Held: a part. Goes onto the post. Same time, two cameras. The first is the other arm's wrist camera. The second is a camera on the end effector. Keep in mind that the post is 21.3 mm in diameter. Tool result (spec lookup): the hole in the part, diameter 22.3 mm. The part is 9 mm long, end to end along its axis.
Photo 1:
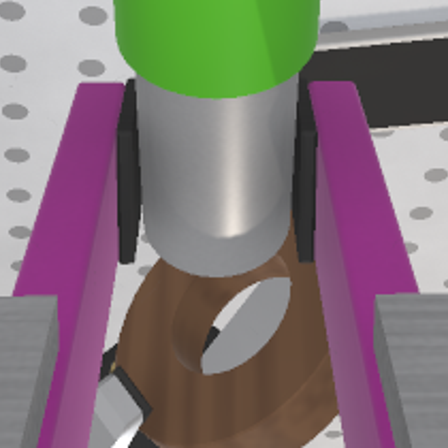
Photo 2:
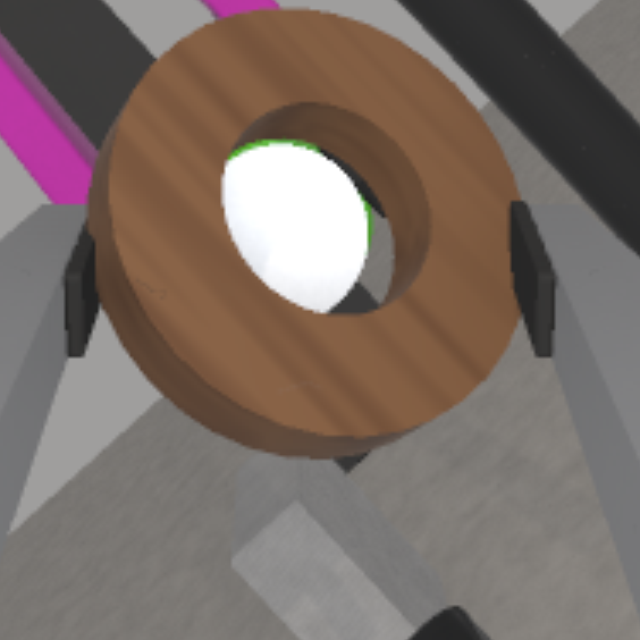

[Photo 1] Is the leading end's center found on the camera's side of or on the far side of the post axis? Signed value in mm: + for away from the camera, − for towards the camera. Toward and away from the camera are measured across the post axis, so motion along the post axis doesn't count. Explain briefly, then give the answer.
Leading end at [229, 307], post at [216, 216]
Gap along the axis ≈ 22.9 mm
Pushed straight on, it lands at [231, 210]
Its miss has a component of 5.6 px away from the camera
Scale that way ≈ 5.4 px/mm
Offset = 5.6 / 5.4 = 1.0 mm
So: +1.0
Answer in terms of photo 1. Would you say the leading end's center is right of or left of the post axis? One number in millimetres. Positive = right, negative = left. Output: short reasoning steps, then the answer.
Leading end at [229, 307], post at [216, 216]
Gap along the axis ≈ 22.9 mm
Pushed straight on, it lands at [231, 210]
Its miss has a component of 14.3 px right
Scale that way ≈ 6.88 px/mm
Offset = 14.3 / 6.88 = 2.1 mm
So: +2.1
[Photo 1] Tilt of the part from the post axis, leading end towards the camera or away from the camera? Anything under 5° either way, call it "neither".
neither
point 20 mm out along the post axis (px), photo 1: [216, 301]
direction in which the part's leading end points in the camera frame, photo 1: [-0.53, -0.70, -0.48]
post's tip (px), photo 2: [279, 234]
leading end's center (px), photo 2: [296, 237]
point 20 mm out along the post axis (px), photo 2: [275, 242]
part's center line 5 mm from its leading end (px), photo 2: [314, 219]
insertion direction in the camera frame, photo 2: [0.00, 0.15, 0.99]
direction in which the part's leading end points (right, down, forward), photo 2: [-0.37, 0.51, 0.77]
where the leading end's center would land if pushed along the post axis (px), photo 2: [298, 228]
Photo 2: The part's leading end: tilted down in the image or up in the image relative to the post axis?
down
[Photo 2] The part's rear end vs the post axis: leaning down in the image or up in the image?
up
